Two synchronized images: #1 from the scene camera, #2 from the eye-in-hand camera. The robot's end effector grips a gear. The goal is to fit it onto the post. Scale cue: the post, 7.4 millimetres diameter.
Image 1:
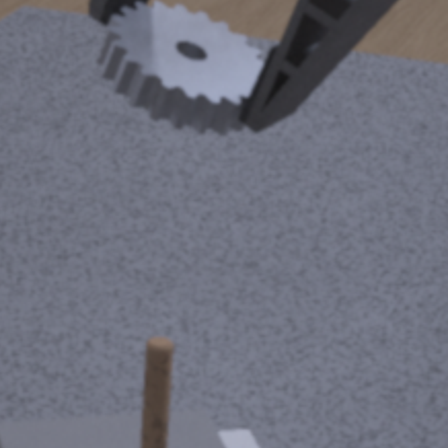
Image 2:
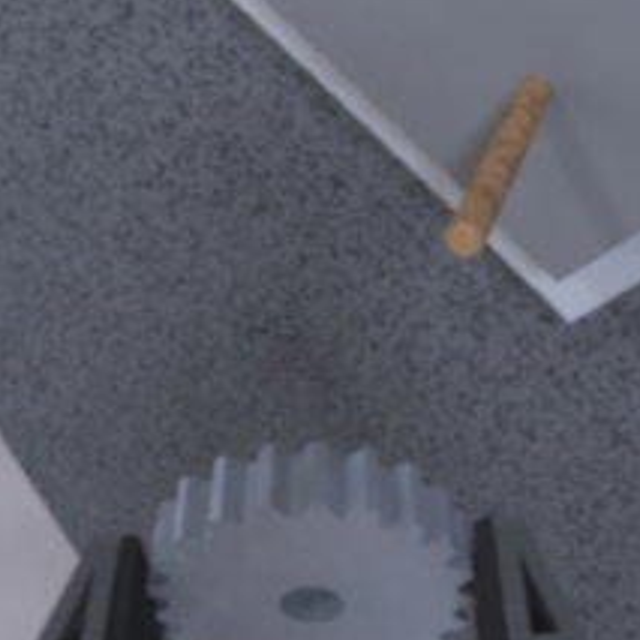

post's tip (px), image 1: [159, 341]
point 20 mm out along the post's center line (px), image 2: [428, 314]
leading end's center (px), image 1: [177, 82]
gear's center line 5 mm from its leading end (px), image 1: [184, 66]
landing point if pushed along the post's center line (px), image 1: [162, 339]
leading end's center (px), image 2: [312, 546]
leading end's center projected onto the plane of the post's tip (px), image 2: [462, 238]
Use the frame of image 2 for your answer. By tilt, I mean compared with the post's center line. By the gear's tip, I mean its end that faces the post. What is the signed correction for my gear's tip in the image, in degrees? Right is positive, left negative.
20°
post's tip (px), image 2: [462, 243]
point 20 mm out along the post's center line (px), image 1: [163, 272]
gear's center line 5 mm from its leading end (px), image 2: [312, 576]
